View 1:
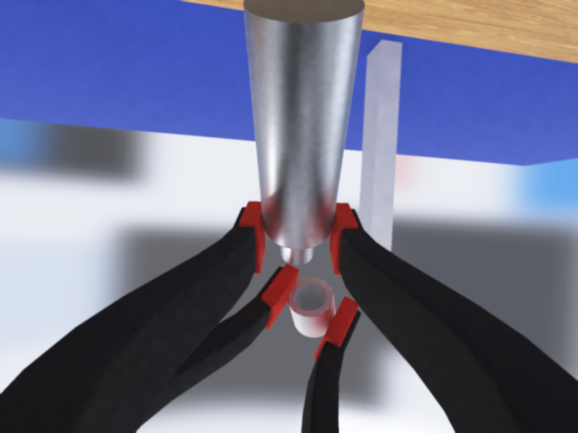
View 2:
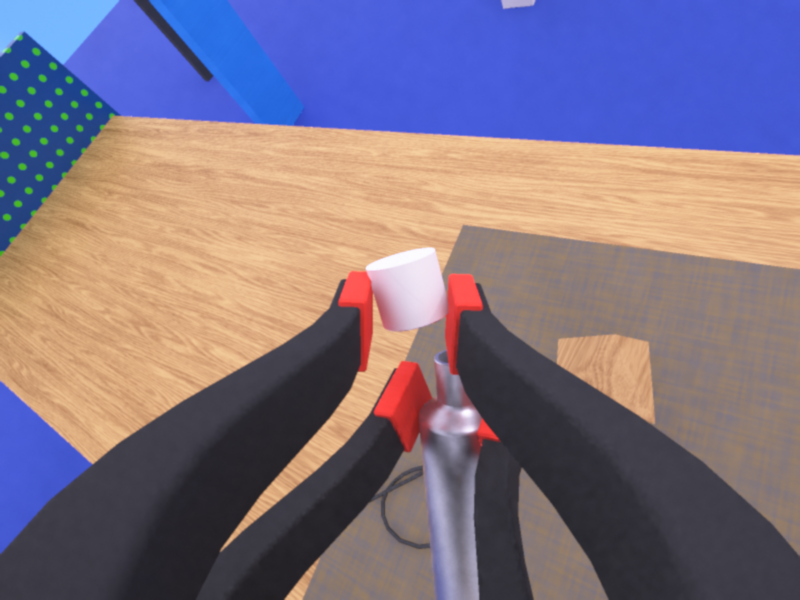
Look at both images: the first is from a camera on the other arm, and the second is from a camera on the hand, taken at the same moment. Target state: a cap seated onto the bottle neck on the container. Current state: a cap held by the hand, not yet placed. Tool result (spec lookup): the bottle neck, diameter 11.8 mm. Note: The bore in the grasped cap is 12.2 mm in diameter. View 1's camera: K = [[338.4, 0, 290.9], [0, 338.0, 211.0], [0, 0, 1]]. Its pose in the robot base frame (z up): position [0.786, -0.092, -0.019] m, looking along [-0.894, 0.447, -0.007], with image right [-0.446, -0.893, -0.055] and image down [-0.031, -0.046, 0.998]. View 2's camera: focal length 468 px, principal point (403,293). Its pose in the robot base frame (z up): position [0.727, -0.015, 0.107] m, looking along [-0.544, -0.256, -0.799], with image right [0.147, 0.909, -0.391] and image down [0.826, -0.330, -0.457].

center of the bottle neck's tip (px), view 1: (297,251)
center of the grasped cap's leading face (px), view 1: (310,296)
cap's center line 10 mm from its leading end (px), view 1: (313,310)
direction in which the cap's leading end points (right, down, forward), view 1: [-0.15, -0.73, -0.67]
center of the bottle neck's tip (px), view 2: (456,356)
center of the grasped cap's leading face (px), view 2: (416,318)
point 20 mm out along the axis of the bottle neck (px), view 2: (451,282)
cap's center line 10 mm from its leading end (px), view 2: (406,279)
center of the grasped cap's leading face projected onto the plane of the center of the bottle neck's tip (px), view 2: (421,369)
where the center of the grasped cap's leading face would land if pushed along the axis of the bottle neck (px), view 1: (312,276)
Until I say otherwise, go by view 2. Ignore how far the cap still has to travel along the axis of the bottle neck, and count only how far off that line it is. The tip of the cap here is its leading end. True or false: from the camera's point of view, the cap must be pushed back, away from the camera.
True
